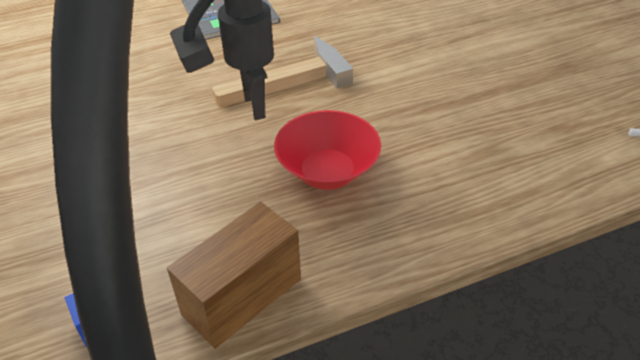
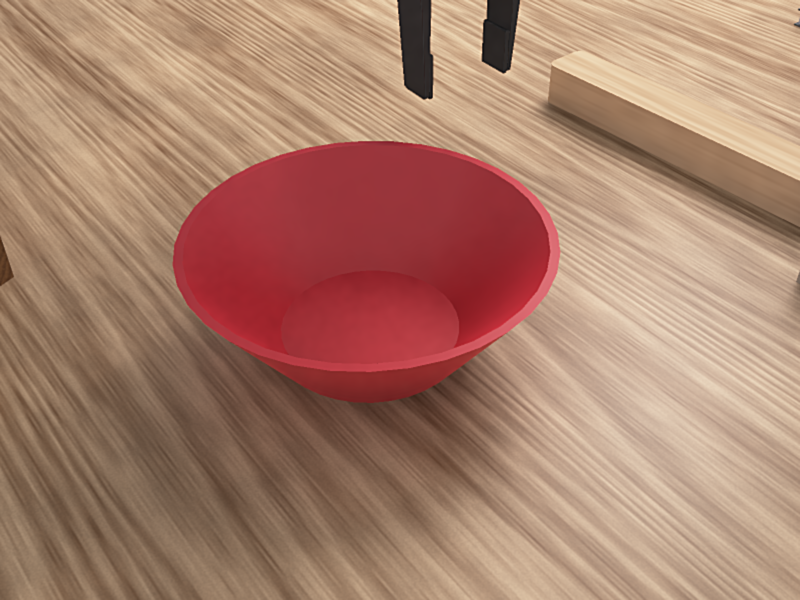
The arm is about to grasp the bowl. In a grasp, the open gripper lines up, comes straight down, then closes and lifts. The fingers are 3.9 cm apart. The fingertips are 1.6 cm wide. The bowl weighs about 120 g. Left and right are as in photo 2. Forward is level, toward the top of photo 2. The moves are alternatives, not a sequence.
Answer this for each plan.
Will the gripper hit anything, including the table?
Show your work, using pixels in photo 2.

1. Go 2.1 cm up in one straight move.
Path of the gripper's tip: (457, 79) to (459, 35)
Height above the table: 5.2 cm to 7.3 cm
Nothing is in the way.
Answer: No.

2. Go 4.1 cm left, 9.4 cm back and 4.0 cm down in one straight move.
Path of the gripper's tip: (457, 79) to (363, 282)
Height above the table: 5.2 cm to 1.2 cm
After 2.7 cm, a finger hits the bowl at (402, 142).
Answer: Yes.

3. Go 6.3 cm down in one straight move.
Path of the gripper's tip: (457, 79) to (454, 198)
Height above the table: 5.2 cm to -1.1 cm
After 5.3 cm, a finger hits the table at (479, 159).
Answer: Yes.
